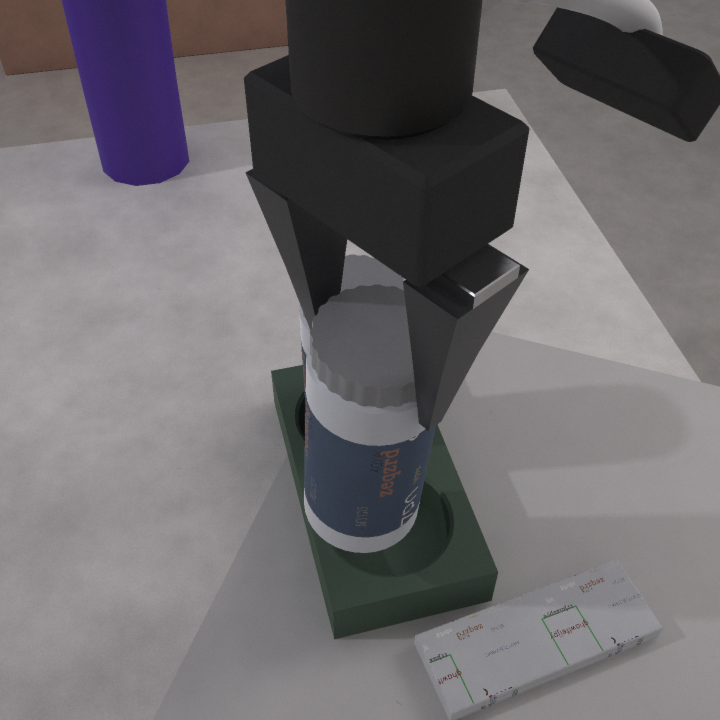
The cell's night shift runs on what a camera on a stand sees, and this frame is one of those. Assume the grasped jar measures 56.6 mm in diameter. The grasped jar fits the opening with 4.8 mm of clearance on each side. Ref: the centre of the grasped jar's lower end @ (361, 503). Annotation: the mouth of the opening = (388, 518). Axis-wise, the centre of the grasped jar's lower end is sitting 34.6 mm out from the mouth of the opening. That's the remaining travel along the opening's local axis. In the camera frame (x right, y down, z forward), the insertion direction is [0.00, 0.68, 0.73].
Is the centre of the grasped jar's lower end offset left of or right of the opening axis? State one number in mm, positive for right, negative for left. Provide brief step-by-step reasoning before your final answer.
Lower end at (361, 503), opening at (388, 518)
Gap along the axis ≈ 34.6 mm
Pushed straight in, it lands at (360, 540)
Its miss has a component of 27.2 px left
Scale that way ≈ 1.88 px/mm
Offset = 27.2 / 1.88 = 14.5 mm
Final answer: -14.5
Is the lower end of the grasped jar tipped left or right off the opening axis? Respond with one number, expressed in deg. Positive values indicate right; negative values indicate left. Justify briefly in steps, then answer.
Lower end at (361, 503)
50 mm back along its center line: (367, 445)
If it were straight, that would be at (361, 441)
The difference has a component of 6.2 px right
At about 2.21 px/mm, that's 6.2 / 2.21 = 2.8 mm
Its tail end leans asin(2.8 / 50) = 3° that way, so its lower end points left
Final answer: -3
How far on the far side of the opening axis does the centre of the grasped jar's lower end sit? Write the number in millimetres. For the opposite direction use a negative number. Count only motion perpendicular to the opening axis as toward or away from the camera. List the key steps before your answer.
Lower end at (361, 503), opening at (388, 518)
Gap along the axis ≈ 34.6 mm
Pushed straight in, it lands at (360, 540)
Its miss has a component of 22.6 px toward the camera
Scale that way ≈ 1.63 px/mm
Offset = 22.6 / 1.63 = 13.9 mm
Final answer: -13.9
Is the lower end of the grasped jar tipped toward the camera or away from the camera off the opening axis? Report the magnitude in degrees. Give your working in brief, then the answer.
Lower end at (361, 503)
50 mm back along its center line: (367, 445)
If it were straight, that would be at (361, 441)
The difference has a component of 4.3 px toward the camera
At about 1.76 px/mm, that's 4.3 / 1.76 = 2.4 mm
Its tail end leans asin(2.4 / 50) = 3° that way, so its lower end points away from the camera
Final answer: 3° away
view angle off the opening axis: 33°
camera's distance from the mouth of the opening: 47.1 cm
